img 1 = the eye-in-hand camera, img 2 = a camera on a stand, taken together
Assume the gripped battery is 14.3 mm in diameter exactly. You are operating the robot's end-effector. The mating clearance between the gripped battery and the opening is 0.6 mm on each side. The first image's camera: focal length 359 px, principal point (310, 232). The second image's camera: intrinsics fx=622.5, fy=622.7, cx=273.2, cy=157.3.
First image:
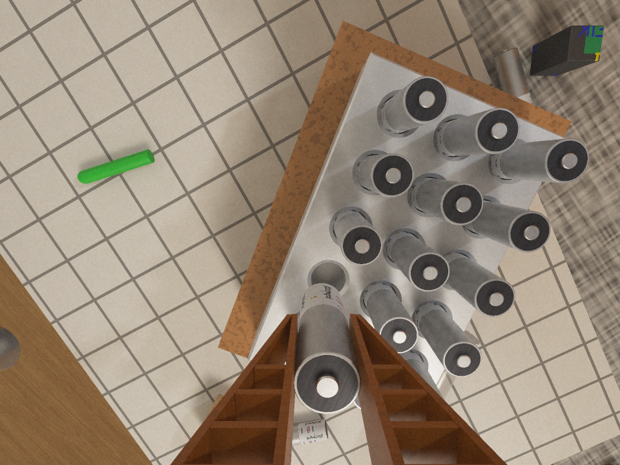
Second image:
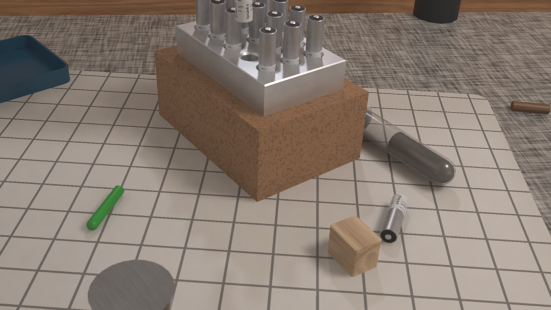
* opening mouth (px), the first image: (328, 280)
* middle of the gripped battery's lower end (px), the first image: (321, 302)
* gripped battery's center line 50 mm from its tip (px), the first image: (327, 384)
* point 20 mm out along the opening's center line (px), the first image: (331, 296)
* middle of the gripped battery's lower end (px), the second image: (244, 19)
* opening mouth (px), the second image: (249, 56)
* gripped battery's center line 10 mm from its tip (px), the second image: (243, 8)
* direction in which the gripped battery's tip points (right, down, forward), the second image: [0.00, 0.83, 0.55]
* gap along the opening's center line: 34.1 mm
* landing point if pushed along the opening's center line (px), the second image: (243, 57)
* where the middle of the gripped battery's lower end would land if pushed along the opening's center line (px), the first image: (319, 273)
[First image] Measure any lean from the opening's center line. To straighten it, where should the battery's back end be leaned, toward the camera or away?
It should be leaned away from the camera.
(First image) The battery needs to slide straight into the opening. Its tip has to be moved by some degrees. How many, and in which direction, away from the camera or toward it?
2 degrees, toward the camera.
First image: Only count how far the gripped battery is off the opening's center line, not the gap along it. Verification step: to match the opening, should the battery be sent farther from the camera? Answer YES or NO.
YES
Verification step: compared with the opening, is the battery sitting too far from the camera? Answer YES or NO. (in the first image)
NO
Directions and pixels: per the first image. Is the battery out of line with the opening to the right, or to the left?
left
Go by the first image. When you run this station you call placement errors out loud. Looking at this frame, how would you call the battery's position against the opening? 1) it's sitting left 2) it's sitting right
1
